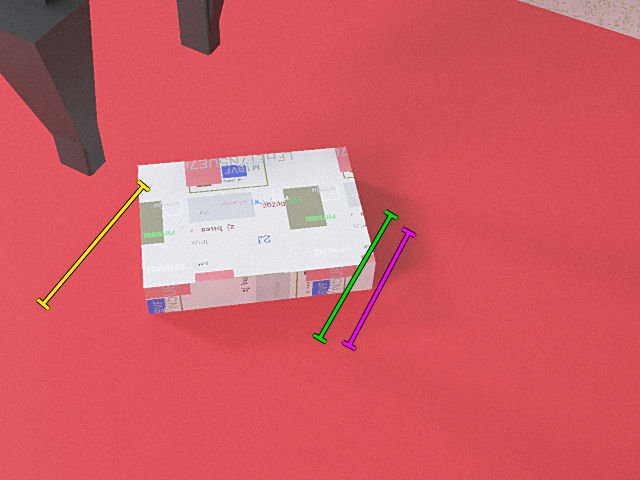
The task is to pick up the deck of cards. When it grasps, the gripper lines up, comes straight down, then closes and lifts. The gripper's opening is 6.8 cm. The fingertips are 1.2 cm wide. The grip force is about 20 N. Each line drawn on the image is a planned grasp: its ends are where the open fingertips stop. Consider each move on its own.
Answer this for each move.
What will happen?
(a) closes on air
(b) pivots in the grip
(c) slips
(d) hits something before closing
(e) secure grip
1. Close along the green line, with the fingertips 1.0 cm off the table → c
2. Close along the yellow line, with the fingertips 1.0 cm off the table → d
